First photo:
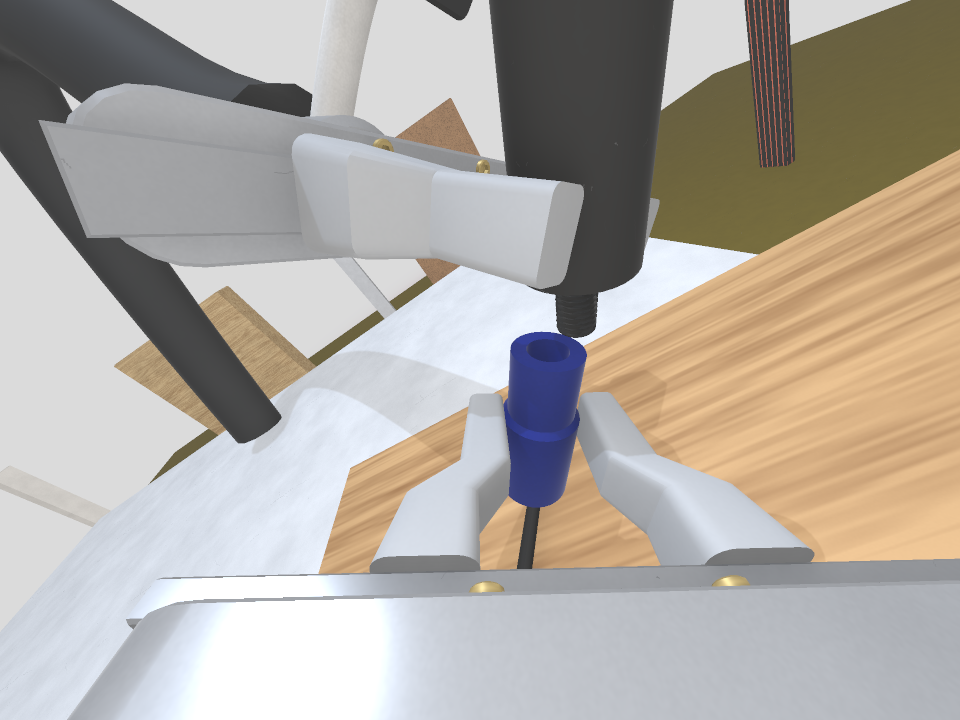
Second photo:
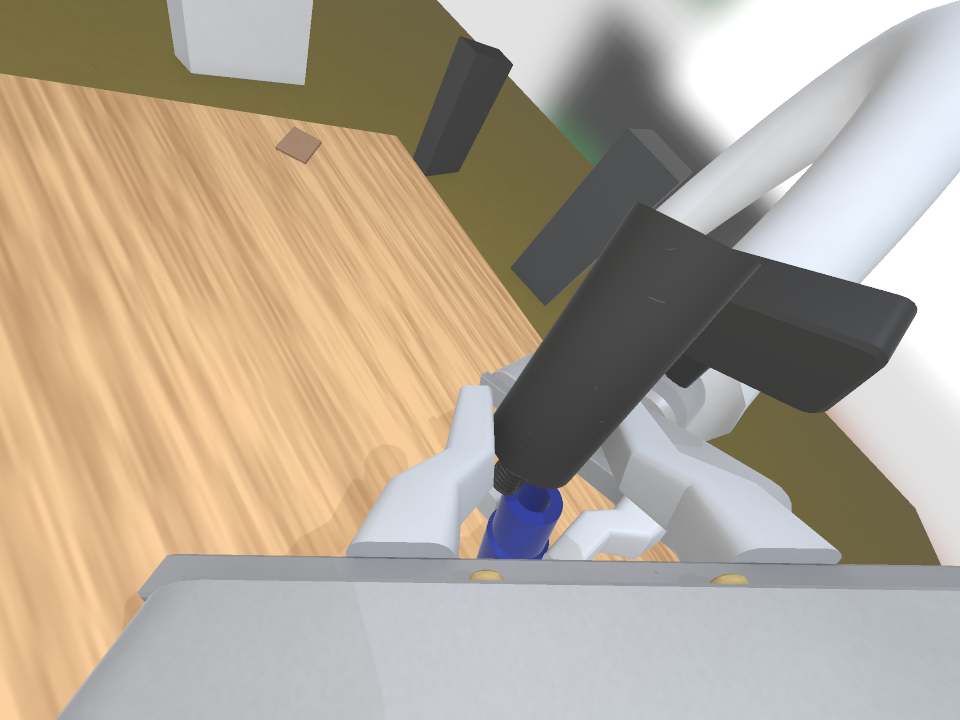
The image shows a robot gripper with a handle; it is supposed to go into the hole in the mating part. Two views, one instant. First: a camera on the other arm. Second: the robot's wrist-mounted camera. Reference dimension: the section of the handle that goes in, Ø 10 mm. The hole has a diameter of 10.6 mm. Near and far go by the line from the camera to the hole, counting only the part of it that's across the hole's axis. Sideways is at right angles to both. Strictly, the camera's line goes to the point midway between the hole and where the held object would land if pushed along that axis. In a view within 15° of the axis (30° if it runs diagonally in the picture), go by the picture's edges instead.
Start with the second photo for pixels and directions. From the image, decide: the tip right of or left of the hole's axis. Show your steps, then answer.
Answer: Tip at (503, 481), hole at (533, 496)
Gap along the axis ≈ 3.2 mm
Pushed straight in, it lands at (501, 487)
Its miss has a component of 32.9 px left
Scale that way ≈ 3.35 px/mm
Offset = 32.9 / 3.35 = 9.8 mm
So: left
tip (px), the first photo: (576, 326)
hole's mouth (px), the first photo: (548, 350)
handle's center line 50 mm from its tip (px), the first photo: (577, 76)
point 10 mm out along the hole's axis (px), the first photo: (552, 313)
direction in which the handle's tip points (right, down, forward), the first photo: [0.19, 0.73, 0.65]
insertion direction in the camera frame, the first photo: [0.01, 0.84, 0.54]
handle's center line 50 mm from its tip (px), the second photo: (598, 356)
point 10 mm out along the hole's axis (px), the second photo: (542, 475)
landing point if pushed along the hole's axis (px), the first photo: (574, 337)
